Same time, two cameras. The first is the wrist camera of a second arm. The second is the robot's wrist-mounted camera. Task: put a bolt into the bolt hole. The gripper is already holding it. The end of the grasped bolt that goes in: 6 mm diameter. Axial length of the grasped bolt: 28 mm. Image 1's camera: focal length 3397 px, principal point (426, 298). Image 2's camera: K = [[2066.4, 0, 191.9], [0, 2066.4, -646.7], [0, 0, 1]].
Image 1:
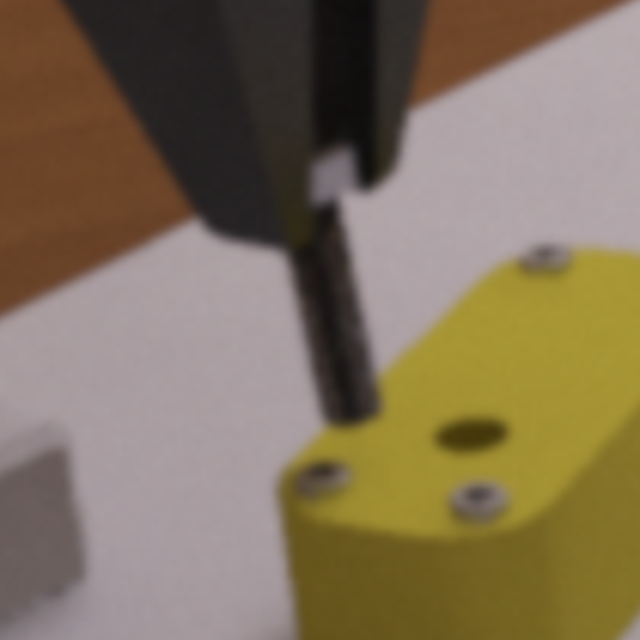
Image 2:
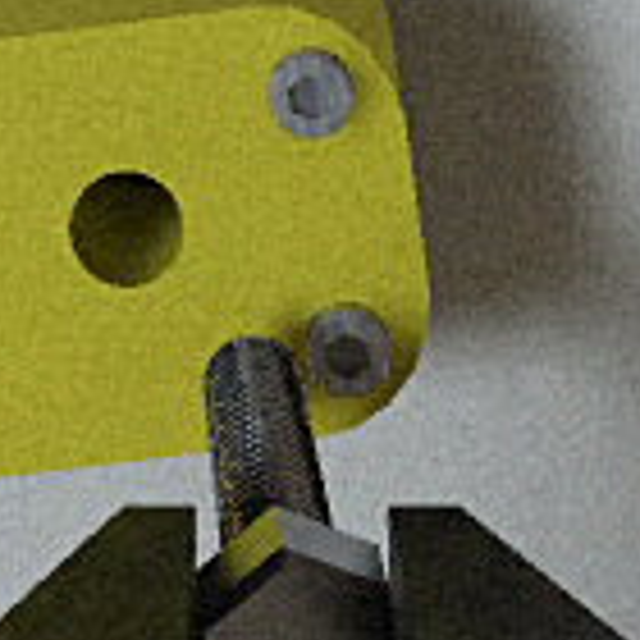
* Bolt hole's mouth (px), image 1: (471, 434)
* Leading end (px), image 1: (352, 413)
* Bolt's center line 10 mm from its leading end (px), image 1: (332, 319)
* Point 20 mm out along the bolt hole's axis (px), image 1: (447, 236)
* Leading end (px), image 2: (250, 382)
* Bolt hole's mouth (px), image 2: (126, 229)
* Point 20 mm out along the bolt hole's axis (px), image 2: (94, 377)
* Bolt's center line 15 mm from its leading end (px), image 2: (273, 516)
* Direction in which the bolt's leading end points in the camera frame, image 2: [-0.05, 0.03, 1.00]
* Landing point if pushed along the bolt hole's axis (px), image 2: (252, 348)
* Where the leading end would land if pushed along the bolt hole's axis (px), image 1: (358, 457)

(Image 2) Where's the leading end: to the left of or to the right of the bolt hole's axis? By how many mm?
8.7 mm right

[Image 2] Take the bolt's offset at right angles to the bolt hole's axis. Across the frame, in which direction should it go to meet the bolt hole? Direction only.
left

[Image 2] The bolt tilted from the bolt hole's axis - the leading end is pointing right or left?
Left

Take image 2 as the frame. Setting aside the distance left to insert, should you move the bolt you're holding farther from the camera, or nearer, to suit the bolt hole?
Nearer

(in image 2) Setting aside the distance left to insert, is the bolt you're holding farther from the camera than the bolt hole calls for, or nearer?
Farther
